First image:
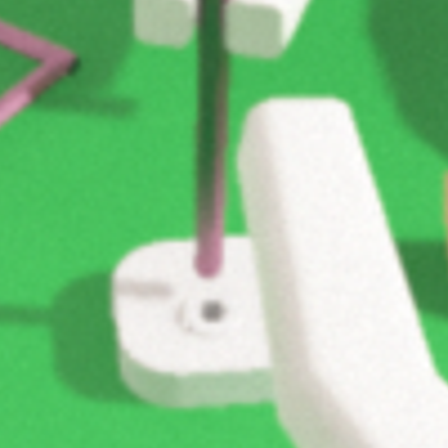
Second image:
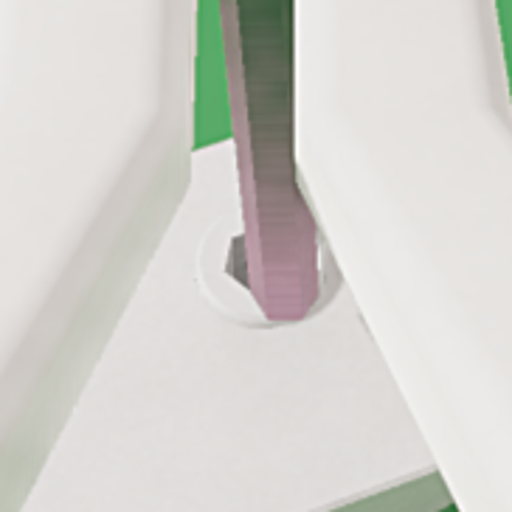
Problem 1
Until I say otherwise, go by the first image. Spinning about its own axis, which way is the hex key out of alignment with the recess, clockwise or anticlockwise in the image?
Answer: It's out clockwise.

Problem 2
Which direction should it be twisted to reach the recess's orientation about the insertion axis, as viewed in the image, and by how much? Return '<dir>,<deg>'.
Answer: counterclockwise,20

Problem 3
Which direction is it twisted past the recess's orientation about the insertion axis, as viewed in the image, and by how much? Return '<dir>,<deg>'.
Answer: clockwise,20

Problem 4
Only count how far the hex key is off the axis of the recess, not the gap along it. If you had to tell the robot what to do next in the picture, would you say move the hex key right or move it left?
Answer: I'd say move it right.

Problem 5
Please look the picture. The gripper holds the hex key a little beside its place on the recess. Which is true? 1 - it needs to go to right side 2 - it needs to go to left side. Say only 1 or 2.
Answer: 1

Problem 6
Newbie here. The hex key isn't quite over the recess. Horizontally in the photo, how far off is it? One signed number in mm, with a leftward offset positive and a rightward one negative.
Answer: +1 mm

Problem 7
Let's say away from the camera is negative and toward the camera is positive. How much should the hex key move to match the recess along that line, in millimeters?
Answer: +5 mm

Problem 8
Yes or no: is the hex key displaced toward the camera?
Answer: No

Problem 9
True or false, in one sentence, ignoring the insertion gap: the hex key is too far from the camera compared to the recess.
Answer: True, it is too far from the camera.
